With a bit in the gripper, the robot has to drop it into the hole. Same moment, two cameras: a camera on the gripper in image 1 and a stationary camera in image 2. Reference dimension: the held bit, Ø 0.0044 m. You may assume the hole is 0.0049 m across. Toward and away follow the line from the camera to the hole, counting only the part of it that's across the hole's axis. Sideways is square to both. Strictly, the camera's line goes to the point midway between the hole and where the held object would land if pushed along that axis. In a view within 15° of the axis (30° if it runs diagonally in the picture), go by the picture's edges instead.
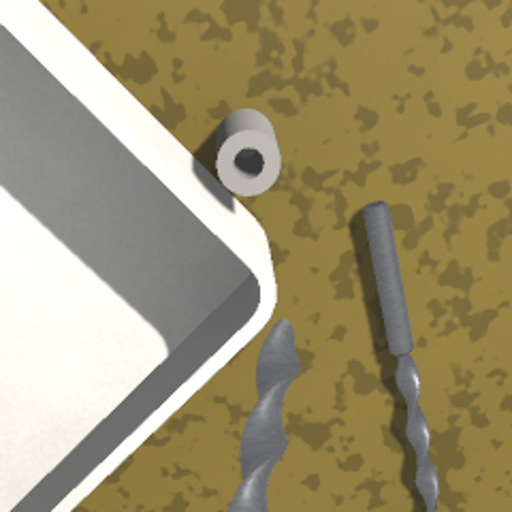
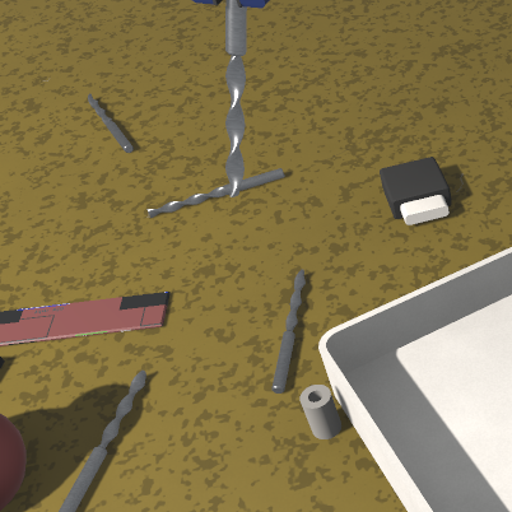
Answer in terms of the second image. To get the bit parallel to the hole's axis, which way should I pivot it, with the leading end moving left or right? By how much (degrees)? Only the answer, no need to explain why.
19.1 deg right
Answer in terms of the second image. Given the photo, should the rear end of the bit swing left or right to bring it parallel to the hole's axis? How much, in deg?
19.1 deg left
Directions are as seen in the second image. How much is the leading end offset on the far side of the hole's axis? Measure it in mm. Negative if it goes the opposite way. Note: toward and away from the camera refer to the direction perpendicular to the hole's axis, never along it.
-1
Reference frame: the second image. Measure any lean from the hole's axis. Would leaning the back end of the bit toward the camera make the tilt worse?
No
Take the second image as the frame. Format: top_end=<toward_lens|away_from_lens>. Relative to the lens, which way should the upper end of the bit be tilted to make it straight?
top_end=toward_lens
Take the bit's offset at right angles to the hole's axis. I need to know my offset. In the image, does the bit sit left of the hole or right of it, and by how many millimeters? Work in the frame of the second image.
Left of it, 1 mm
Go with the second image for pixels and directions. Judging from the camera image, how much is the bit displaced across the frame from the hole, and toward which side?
1 mm toward the left
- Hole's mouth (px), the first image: (248,163)
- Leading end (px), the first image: (284,335)
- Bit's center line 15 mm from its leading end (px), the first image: (265,437)
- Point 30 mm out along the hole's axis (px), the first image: (257,213)
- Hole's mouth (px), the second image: (315,396)
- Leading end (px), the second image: (234,193)
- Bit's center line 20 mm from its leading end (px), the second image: (235,114)
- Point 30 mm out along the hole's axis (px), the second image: (292,334)
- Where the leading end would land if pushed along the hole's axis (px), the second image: (312,400)
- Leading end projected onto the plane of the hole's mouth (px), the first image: (251,152)
